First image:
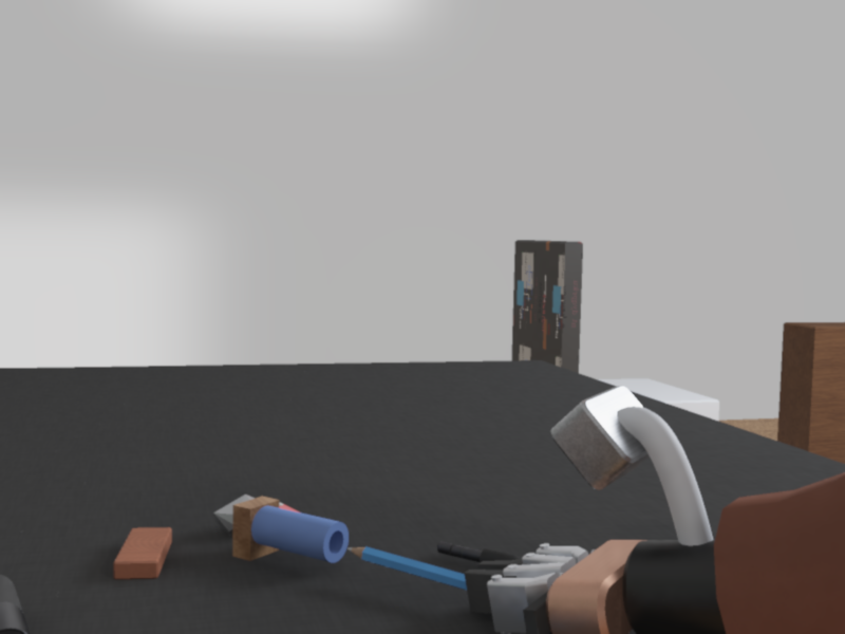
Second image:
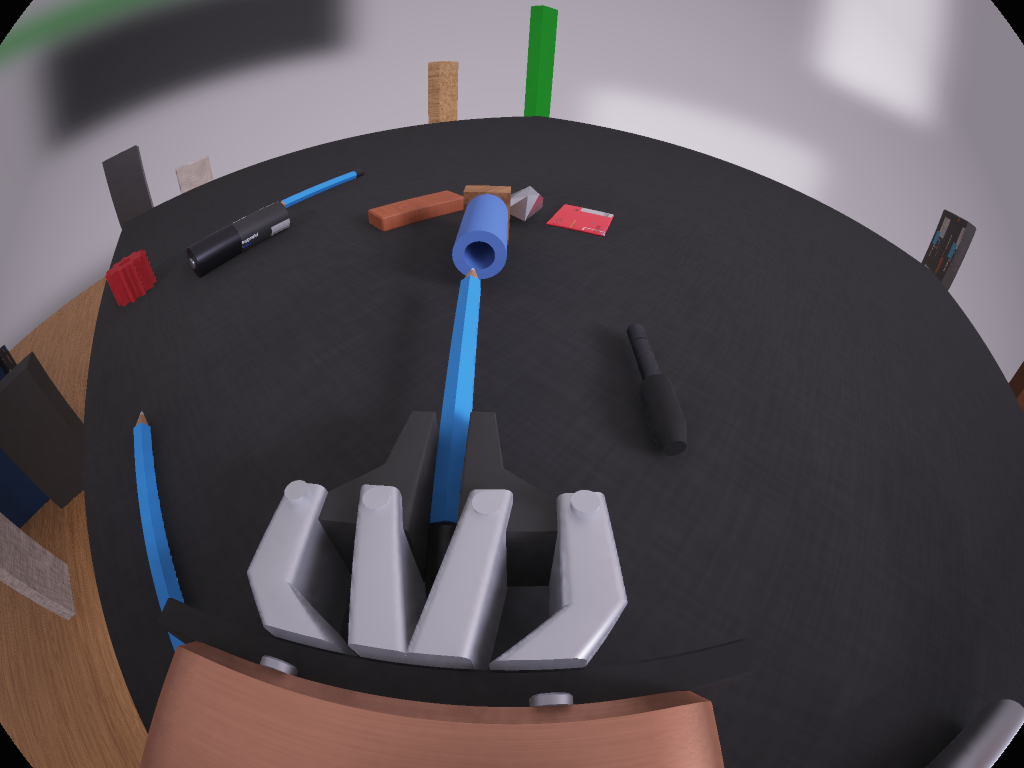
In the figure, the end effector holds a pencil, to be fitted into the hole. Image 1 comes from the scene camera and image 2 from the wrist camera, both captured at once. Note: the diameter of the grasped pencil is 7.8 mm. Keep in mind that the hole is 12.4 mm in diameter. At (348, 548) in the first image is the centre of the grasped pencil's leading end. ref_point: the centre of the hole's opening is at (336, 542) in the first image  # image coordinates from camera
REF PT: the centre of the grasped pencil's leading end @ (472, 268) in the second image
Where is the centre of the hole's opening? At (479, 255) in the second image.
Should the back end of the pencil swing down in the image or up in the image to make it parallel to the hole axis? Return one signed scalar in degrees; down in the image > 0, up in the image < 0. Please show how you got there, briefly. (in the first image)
Leading end at (348, 548)
50 mm back along its center line: (428, 571)
If it were straight, that would be at (427, 568)
The difference has a component of 3.2 px down in the image
At about 2.08 px/mm, that's 3.2 / 2.08 = 1.5 mm
Its back end leans asin(1.5 / 50) = 2° that way, so its leading end points up in the image
Final answer: -2

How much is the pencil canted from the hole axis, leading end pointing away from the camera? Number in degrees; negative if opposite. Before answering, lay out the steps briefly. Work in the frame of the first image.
If it were straight, the pencil would be seen about 55° from end-on
It's seen about 57° from end-on
Its back end leans 57 - 55 = 2° away from the camera, so its leading end points towards the camera
Final answer: -2

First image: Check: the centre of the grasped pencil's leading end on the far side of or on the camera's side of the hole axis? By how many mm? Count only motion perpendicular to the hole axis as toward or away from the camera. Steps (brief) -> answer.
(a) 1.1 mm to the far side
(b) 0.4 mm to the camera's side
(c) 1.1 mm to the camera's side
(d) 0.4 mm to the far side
The first image: leading end at (348, 548), hole at (336, 542)
The second image: leading end at (472, 268), hole at (479, 255)
Let g be the gap along the axis, d the offset away from the first image's camera, and s the offset downward in the first image
s ≈ 1.7 mm
In the first image it looks 6.8 mm out along the axis: 0.81 g + 0.59 d = 6.8
In the second image it looks -1.5 mm across the axis (right is positive): 0.97 d - 0.24 s = -1.5
Solving: g = 9.2 mm, d = -1.1 mm
Final answer: c

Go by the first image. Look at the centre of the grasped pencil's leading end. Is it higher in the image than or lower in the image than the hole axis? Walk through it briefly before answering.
Leading end at (348, 548), hole at (336, 542)
Gap along the axis ≈ 9.3 mm
Pushed straight in, it lands at (334, 545)
Its miss has a component of 3.3 px down in the image
Scale that way ≈ 1.94 px/mm
Offset = 3.3 / 1.94 = 1.7 mm
Final answer: Lower

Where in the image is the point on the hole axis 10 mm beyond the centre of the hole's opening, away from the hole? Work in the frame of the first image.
(351, 545)

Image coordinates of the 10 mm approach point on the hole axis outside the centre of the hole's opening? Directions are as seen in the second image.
(477, 266)

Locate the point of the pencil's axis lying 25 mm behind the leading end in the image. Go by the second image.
(468, 307)

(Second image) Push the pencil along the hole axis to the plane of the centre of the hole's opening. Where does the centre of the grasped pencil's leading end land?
(474, 258)
